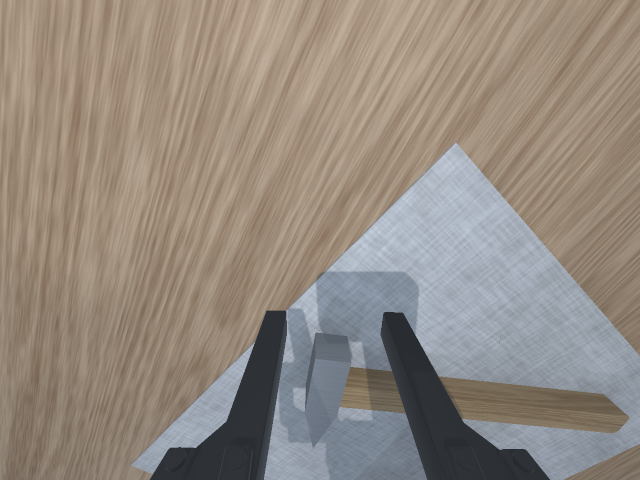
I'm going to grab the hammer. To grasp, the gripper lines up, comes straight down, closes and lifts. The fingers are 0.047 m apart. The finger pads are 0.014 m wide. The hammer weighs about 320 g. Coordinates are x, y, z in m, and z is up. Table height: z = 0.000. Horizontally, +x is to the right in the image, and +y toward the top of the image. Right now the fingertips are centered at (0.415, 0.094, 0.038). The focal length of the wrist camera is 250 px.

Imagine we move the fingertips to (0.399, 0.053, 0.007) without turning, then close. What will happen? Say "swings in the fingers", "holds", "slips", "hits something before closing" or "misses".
hits something before closing
